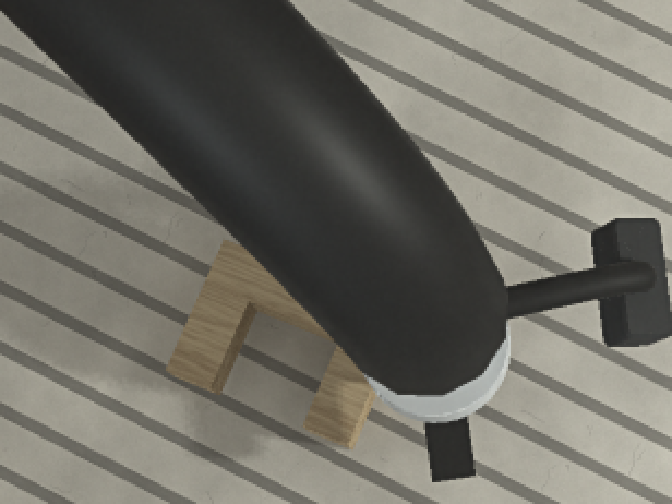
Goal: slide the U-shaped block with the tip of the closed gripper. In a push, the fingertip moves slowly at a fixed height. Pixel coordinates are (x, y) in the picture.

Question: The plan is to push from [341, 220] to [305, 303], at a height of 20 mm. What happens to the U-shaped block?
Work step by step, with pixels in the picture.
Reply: In the picture, it goes mostly down.
The center of mass is at [293, 334].
The push's line passes through the center of mass.
Pushing down, through the center of mass, slides it with almost no turn.
Answer: It slides along with almost no turn.
